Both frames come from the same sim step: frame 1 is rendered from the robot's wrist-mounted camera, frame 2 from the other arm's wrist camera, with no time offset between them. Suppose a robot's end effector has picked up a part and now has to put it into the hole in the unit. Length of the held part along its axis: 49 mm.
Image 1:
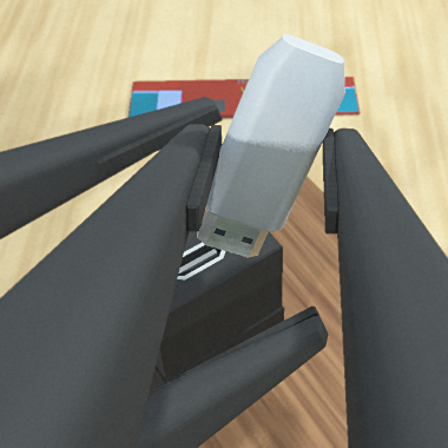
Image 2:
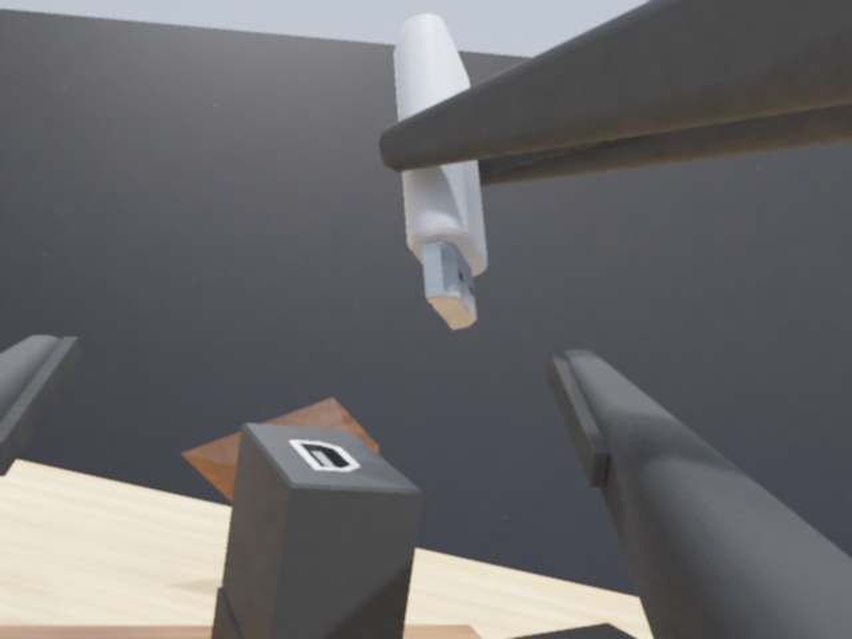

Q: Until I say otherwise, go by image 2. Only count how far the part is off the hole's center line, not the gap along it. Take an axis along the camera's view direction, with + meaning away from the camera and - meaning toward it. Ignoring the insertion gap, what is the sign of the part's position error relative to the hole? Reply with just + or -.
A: +
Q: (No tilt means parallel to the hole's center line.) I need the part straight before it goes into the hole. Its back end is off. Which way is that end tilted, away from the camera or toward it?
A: Away from the camera.
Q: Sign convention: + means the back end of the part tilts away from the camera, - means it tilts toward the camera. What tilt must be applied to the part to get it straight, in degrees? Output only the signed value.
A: -26.1
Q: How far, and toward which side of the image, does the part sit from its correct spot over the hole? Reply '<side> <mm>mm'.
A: right 15.8mm
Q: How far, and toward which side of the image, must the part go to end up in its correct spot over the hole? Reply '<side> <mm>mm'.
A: left 15.8mm
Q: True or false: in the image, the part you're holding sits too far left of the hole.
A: False
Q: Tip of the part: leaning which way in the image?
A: Right
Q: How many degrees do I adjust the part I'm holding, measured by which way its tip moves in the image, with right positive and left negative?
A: -11.0°
